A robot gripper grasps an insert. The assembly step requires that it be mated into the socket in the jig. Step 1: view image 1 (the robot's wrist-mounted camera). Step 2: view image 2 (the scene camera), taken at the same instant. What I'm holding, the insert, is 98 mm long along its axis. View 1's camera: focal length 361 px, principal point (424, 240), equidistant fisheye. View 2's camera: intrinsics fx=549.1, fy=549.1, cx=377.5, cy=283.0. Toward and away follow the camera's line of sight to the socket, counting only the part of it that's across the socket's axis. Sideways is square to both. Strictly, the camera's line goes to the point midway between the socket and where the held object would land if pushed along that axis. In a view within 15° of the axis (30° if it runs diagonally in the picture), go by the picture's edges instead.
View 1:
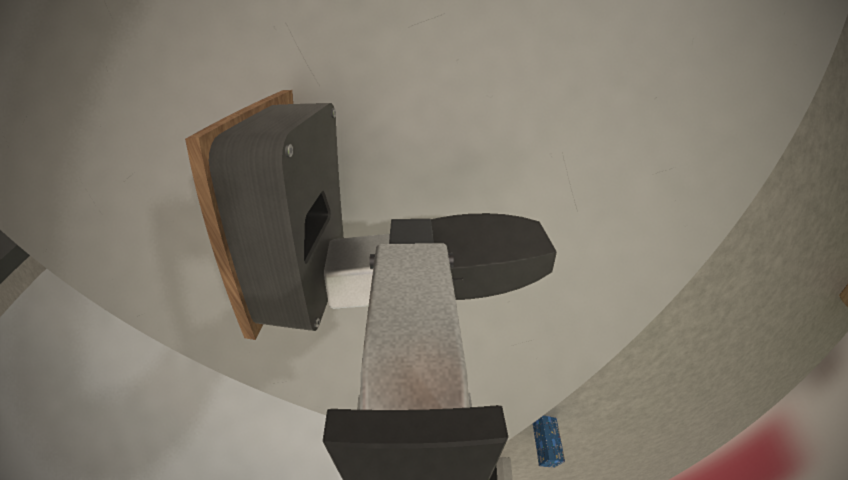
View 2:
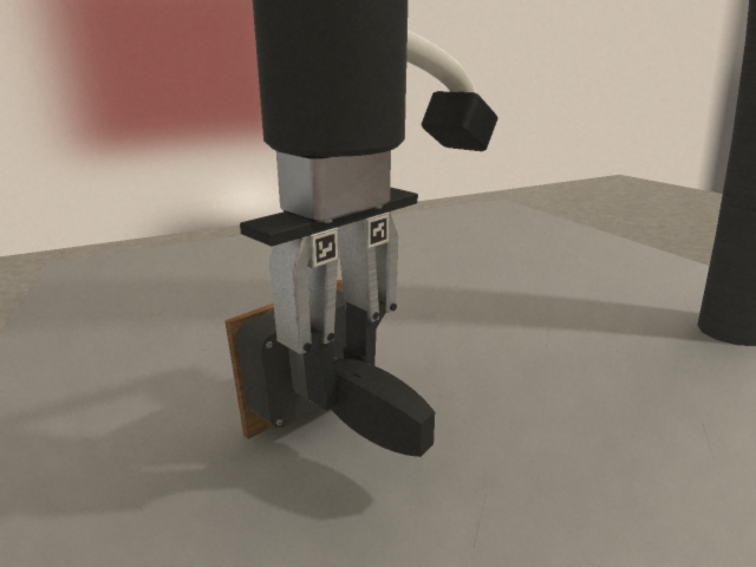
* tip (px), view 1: (330, 267)
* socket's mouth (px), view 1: (317, 221)
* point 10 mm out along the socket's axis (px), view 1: (339, 222)
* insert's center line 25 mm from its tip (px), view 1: (386, 262)
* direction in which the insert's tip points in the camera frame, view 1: [-0.99, 0.10, -0.03]
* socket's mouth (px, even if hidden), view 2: (322, 352)
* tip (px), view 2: (299, 362)
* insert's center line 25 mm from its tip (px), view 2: (328, 378)
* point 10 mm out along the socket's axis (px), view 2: (332, 357)
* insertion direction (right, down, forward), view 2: [-0.69, -0.22, 0.69]
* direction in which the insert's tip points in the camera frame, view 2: [-0.76, -0.30, 0.57]
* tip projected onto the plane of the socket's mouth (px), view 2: (295, 359)
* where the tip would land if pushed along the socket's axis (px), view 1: (320, 267)

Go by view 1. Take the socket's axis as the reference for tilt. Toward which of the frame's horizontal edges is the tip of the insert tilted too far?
Toward the bottom edge

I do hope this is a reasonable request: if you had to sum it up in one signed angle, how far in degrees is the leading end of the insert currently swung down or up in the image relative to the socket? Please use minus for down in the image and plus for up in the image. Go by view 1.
-9°

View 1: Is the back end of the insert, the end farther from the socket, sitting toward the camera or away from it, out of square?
Away from it

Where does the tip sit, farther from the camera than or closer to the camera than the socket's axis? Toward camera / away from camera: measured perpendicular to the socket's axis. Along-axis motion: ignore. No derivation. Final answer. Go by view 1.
farther

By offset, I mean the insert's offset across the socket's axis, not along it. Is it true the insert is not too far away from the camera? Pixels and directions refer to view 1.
No

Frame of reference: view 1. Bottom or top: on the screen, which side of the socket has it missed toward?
bottom

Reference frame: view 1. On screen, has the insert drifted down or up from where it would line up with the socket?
Down

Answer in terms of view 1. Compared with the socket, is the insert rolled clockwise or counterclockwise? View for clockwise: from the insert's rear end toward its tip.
counterclockwise
